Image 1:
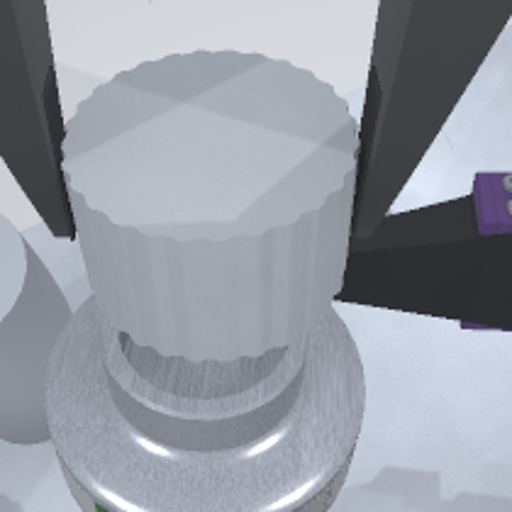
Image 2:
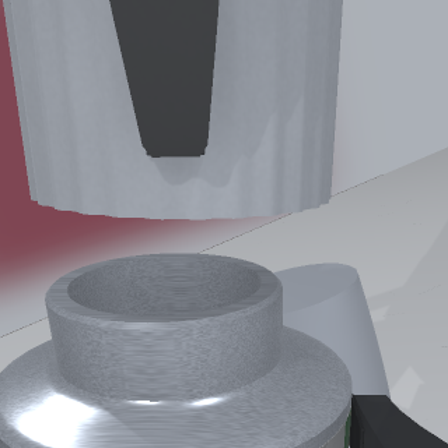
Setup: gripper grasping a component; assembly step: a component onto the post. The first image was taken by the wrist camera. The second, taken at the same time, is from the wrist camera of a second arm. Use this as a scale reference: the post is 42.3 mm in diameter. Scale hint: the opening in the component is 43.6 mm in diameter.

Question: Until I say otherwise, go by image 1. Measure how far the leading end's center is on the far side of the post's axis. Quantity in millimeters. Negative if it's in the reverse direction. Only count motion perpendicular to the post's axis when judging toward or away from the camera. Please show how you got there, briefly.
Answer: Image 1: leading end at (216, 255), post at (204, 322)
Image 2: leading end at (184, 194), post at (165, 282)
Let g be the gap along the axis, d the offset away from image 1's camera, and s the offset to the right in image 1
s ≈ 2.3 mm
In image 1 it looks 12.6 mm out along the axis: 0.58 g + 0.81 d - 0.01 s = 12.6
In image 2 it looks 14.2 mm out along the axis: 0.96 g - 0.01 d - 0.29 s = 14.2
Solving: g = 15.5 mm, d = 4.5 mm
So: 4.5

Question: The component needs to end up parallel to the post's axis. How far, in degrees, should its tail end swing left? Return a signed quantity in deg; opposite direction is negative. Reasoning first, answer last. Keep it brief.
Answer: Leading end at (216, 255)
20 mm back along its center line: (211, 177)
If it were straight, that would be at (216, 179)
The difference has a component of 4.9 px left
At about 5.82 px/mm, that's 4.9 / 5.82 = 0.8 mm
Its tail end leans asin(0.8 / 20) = 2° that way, so its leading end points right
So: -2

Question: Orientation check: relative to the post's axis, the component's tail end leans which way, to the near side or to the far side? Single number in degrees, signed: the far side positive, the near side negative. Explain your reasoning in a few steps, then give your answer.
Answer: If it were straight, the component would be seen about 40° from end-on
It's seen about 42° from end-on
Its tail end leans 42 - 40 = 2° to the far side, so its leading end points to the near side
So: 2

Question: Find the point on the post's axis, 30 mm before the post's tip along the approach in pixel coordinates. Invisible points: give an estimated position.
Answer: (203, 221)

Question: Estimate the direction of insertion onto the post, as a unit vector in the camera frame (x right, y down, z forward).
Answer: [0.00, 0.68, 0.73]

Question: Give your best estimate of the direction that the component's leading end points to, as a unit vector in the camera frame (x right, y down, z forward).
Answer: [0.04, 0.70, 0.71]

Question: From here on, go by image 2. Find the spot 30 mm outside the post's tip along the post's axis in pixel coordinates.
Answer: (150, 97)

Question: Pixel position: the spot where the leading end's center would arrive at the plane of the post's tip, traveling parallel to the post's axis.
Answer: (190, 285)

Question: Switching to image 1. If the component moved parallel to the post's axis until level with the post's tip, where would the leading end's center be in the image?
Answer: (215, 305)
